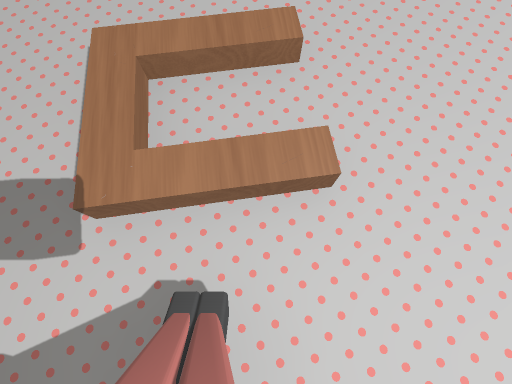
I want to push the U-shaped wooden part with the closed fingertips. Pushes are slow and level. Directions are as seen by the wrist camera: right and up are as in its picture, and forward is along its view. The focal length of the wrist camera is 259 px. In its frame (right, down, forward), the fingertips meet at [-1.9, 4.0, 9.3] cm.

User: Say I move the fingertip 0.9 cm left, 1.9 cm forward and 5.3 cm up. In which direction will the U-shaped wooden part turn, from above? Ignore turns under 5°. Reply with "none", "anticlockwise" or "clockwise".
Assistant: none

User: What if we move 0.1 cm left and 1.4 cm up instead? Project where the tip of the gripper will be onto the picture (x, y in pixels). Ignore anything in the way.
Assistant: [199, 264]
